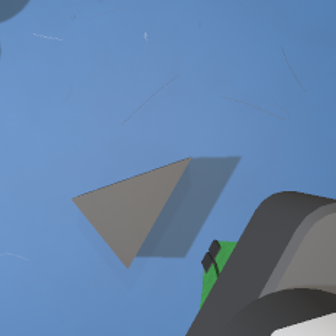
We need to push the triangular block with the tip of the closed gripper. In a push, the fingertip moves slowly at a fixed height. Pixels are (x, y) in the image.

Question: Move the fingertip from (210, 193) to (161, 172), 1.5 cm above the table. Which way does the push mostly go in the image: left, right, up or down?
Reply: left

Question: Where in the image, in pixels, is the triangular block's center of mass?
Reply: (132, 205)

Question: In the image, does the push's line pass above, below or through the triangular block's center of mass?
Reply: Above it

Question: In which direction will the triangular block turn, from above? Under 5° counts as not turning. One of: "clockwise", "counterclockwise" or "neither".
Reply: counterclockwise
